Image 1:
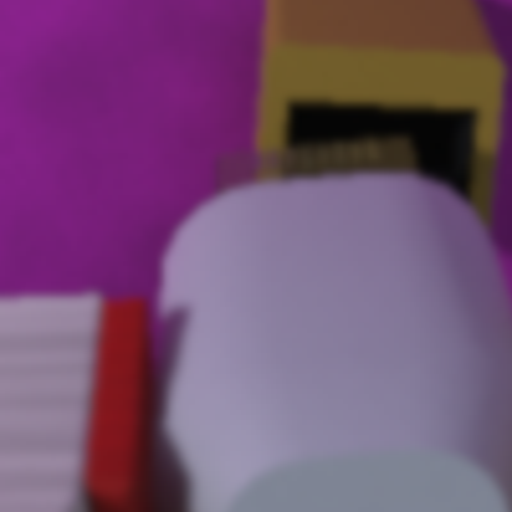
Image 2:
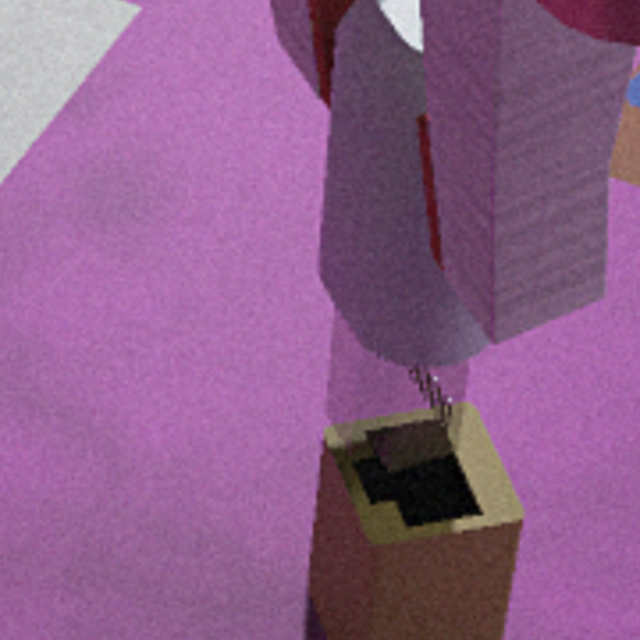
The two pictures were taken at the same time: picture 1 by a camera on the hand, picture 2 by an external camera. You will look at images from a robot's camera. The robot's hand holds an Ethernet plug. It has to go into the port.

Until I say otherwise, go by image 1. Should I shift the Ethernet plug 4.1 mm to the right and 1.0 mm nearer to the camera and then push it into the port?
Not yet. Turn the Ethernet plug 8° clockwise, as seen from its tail end. Then make that move, and push it straight in.

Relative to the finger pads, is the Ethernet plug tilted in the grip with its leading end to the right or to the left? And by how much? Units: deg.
1° left

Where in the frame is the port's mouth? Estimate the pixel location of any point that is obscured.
(378, 156)

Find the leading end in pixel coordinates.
(317, 194)

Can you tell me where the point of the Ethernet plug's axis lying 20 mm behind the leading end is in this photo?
(333, 312)

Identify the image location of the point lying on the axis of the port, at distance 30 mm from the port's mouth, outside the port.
(408, 320)

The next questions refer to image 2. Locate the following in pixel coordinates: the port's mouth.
(423, 472)

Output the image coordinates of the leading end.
(394, 417)

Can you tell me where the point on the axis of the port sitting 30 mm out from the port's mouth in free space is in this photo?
(458, 216)

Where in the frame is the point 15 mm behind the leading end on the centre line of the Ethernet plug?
(407, 296)

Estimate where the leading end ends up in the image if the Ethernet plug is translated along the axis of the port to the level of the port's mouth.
(390, 444)

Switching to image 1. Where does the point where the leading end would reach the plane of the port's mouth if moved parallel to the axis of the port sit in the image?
(315, 178)

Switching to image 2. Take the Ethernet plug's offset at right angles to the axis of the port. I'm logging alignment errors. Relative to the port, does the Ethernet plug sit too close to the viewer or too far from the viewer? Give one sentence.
It sits too far from the viewer.

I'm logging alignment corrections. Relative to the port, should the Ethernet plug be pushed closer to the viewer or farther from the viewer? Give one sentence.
It should be pushed closer to the viewer.
